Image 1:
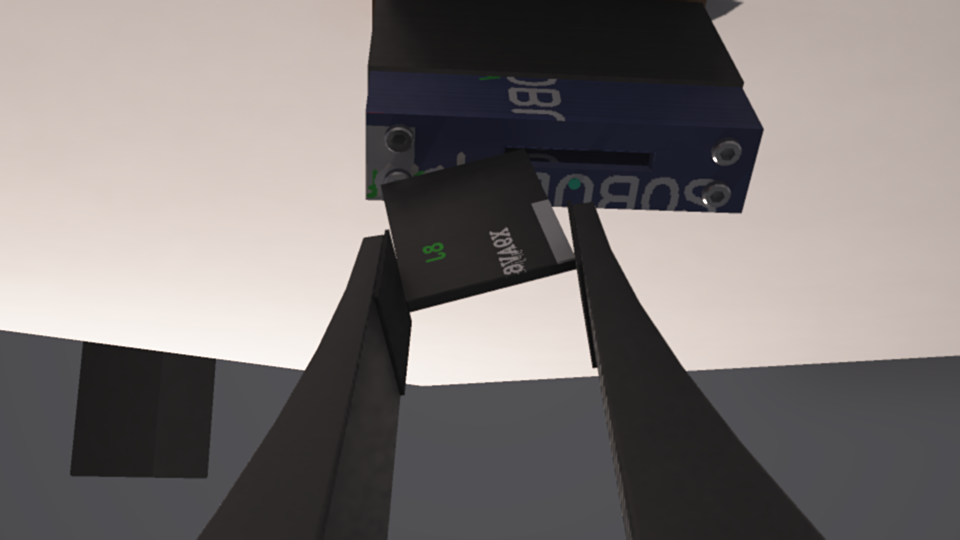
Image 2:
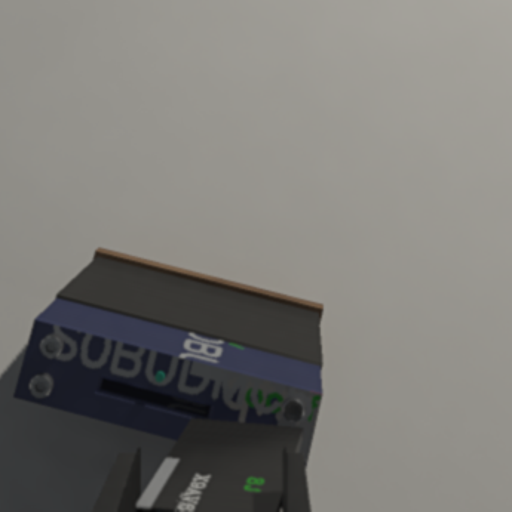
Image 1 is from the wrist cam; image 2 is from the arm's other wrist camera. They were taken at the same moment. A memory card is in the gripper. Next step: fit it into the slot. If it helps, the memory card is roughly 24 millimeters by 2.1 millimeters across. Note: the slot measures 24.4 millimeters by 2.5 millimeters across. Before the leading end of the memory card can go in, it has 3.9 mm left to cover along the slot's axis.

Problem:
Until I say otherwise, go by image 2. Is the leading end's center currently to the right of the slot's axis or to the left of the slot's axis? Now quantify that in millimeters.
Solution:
21 mm right
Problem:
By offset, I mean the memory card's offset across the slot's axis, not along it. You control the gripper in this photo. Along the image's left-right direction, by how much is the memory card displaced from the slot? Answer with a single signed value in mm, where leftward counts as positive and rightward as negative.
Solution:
-21 mm
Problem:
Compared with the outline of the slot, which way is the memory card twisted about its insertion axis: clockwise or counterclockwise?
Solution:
It's twisted counterclockwise.
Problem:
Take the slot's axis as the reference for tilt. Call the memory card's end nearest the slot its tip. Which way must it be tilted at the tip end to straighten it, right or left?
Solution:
left
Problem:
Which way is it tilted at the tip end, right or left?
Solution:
right
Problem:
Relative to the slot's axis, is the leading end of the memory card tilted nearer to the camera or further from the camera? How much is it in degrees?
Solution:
3° nearer
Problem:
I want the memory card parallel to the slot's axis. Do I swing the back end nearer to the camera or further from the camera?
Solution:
Nearer
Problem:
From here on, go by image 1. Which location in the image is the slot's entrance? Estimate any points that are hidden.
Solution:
[577, 158]
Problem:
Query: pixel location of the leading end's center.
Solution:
[453, 171]
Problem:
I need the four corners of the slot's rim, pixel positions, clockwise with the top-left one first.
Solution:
[505, 149], [651, 155], [648, 168], [504, 162]
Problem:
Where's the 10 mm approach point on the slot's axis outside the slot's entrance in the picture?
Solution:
[584, 191]
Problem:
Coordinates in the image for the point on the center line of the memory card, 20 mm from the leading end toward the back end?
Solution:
[476, 238]
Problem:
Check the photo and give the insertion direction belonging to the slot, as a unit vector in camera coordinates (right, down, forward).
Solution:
[-0.03, -0.60, 0.80]
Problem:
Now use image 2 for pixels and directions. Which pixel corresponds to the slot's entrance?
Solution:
[154, 399]
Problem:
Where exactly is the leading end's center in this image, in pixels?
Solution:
[246, 427]
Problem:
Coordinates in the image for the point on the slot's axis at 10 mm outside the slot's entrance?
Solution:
[144, 421]
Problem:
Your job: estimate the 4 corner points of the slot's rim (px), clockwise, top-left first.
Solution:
[101, 379], [210, 407], [207, 419], [98, 390]
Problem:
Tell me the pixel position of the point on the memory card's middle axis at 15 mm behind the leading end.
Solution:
[228, 465]
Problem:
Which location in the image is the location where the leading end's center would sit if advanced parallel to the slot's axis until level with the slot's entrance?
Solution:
[248, 418]
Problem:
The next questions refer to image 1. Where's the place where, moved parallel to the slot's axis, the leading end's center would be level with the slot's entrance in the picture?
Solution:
[453, 159]
